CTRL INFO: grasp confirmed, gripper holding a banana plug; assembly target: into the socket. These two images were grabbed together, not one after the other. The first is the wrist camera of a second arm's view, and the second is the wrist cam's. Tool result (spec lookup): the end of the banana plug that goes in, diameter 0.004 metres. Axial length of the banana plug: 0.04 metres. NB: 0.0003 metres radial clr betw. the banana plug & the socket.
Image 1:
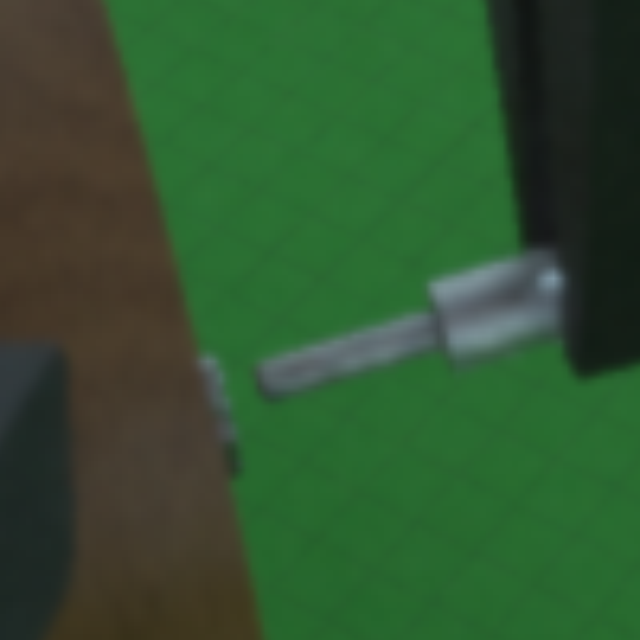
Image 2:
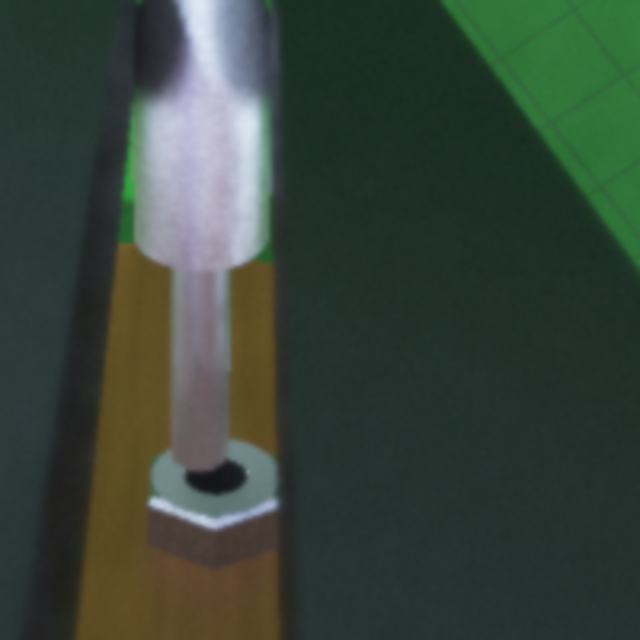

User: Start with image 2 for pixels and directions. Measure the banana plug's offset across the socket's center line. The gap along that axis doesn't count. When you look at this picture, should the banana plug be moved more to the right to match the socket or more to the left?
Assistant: right
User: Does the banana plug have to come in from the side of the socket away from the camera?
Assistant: No
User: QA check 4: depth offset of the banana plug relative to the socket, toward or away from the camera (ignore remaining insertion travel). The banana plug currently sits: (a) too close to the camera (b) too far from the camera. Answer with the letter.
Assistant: a
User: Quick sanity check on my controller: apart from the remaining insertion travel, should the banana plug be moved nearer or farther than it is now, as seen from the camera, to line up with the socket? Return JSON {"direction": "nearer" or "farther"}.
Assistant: {"direction": "farther"}
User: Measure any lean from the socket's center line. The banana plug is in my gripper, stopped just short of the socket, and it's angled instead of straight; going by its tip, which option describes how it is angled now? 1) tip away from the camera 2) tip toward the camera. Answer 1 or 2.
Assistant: 1
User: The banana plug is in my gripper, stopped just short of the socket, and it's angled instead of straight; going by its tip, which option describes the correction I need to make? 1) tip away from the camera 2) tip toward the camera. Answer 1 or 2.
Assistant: 2
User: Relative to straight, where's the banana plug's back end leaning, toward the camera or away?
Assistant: It's leaning toward the camera.
